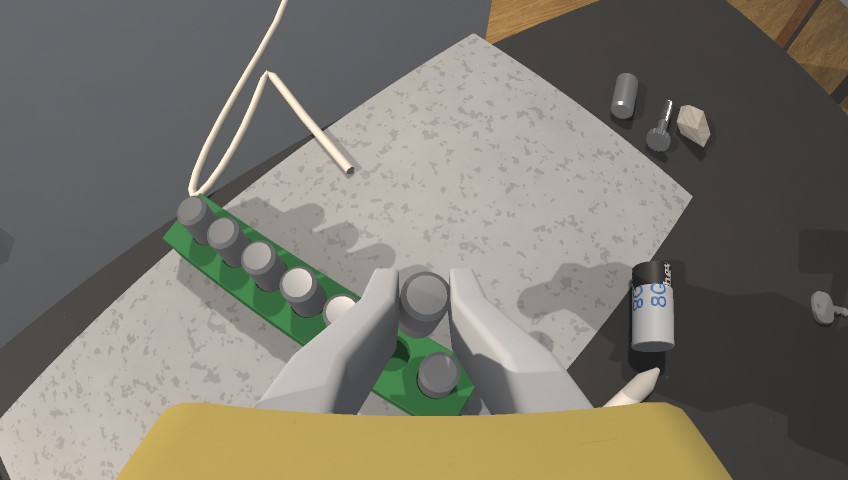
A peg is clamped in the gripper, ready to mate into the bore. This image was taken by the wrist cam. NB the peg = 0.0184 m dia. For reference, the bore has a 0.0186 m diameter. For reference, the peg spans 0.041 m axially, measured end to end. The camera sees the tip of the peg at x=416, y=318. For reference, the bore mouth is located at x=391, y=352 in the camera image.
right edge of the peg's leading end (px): x=432, y=319
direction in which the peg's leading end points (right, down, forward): [-0.10, 0.37, 0.92]
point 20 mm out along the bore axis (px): x=390, y=343

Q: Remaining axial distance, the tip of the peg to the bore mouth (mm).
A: Hard to tell when looking along the axis: probably 14 to 38 mm. A look from the side would help.
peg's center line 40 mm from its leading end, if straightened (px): x=418, y=288
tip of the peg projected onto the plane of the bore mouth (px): x=415, y=334

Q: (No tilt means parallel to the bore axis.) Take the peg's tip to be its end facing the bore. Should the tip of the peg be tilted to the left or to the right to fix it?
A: The tip should be tilted to the right.

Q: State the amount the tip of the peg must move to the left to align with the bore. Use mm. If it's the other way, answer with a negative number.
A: 12

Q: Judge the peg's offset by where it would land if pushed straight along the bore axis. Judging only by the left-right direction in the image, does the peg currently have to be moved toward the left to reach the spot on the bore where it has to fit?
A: Yes

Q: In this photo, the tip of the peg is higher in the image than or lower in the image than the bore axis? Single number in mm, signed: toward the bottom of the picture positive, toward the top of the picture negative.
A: -9

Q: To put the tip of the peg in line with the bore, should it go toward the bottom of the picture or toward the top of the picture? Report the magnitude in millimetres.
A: down, 9 mm

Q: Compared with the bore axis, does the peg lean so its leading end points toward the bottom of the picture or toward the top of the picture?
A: up

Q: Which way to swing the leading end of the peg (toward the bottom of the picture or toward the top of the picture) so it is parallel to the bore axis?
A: down
